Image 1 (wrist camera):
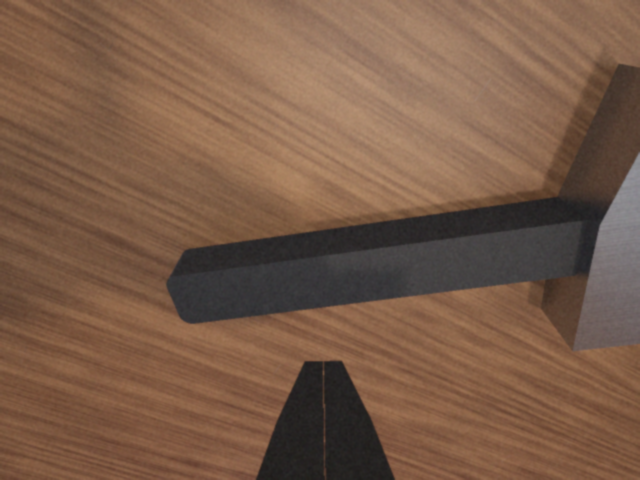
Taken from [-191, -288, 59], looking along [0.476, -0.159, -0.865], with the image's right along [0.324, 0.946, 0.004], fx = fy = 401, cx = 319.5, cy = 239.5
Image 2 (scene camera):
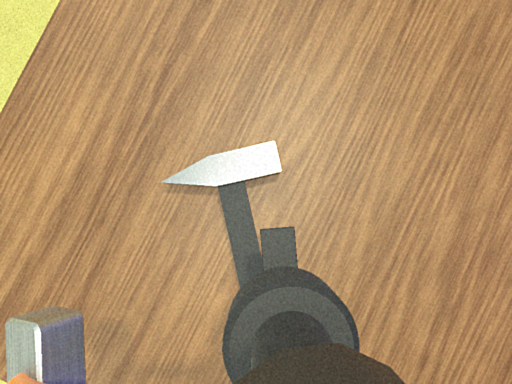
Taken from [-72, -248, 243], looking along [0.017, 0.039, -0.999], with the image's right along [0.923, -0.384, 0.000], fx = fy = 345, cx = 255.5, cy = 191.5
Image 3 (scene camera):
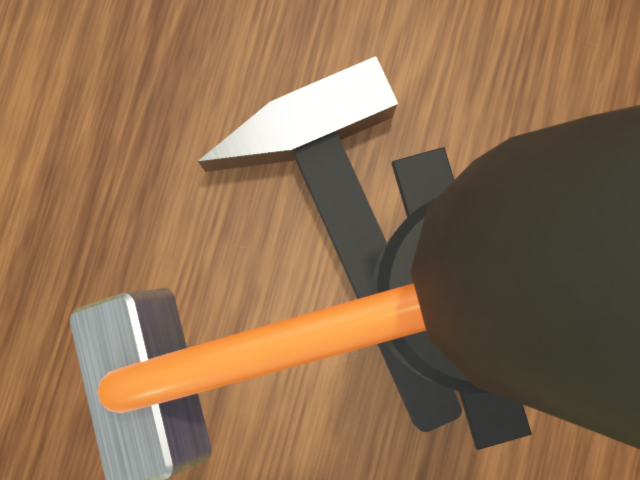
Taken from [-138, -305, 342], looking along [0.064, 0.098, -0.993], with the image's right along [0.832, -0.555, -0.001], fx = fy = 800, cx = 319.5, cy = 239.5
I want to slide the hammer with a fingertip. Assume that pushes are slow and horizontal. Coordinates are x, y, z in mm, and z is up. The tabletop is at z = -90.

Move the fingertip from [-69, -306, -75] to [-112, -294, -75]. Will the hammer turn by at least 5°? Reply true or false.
true
